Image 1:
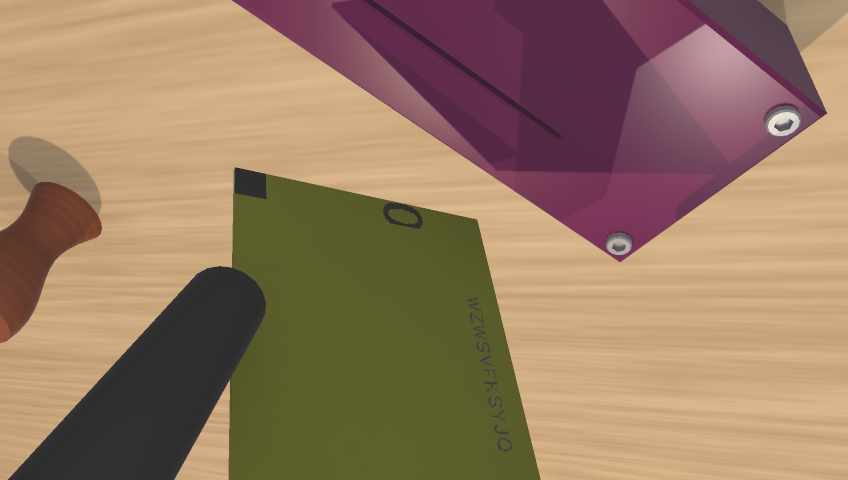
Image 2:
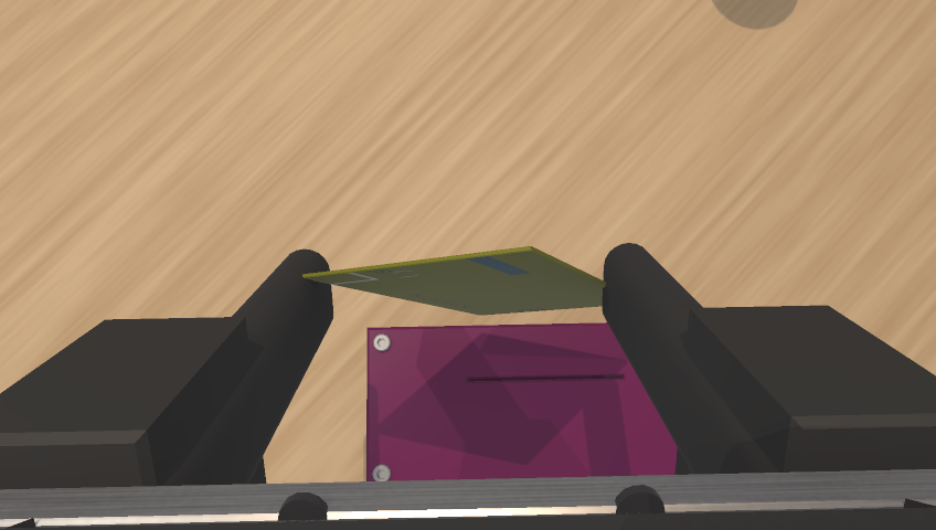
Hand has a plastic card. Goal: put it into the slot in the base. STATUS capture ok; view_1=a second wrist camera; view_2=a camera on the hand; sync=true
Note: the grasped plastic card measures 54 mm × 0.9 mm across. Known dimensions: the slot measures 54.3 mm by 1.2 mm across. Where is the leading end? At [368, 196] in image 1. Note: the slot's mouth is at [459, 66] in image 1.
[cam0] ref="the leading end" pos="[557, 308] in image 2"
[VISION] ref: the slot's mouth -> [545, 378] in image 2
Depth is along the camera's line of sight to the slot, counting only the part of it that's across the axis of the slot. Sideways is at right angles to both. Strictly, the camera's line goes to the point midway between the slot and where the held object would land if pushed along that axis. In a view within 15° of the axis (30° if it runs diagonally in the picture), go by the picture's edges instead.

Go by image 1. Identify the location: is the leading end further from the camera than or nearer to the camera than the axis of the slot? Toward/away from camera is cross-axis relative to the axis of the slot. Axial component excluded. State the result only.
further

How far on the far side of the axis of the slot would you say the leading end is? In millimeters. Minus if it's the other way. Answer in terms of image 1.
21

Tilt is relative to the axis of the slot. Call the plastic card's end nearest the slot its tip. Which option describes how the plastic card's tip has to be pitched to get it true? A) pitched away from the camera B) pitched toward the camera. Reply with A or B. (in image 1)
A

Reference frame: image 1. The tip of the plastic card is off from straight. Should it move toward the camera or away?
away

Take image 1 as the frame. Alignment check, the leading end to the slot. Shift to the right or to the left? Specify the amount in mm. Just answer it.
right, 5 mm

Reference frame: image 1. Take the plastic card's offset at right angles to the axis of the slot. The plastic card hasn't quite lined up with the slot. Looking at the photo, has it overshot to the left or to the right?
It has overshot to the left.

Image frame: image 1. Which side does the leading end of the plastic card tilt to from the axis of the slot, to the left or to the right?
left

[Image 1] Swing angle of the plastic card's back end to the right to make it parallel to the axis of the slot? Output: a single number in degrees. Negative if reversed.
-27.0
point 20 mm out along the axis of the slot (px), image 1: [437, 114]
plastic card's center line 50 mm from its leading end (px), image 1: [401, 445]
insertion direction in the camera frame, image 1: [0.24, -0.66, 0.71]
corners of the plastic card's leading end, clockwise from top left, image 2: [484, 312], [639, 300], [639, 303], [484, 315]
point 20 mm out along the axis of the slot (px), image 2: [552, 378]
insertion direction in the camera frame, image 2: [0.00, 0.16, 0.99]
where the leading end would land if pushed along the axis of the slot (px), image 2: [548, 315]
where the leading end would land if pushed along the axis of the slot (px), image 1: [403, 130]

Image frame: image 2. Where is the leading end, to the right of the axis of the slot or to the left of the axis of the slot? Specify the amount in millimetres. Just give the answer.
right, 1 mm

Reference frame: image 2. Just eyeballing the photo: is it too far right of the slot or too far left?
It's too far right.
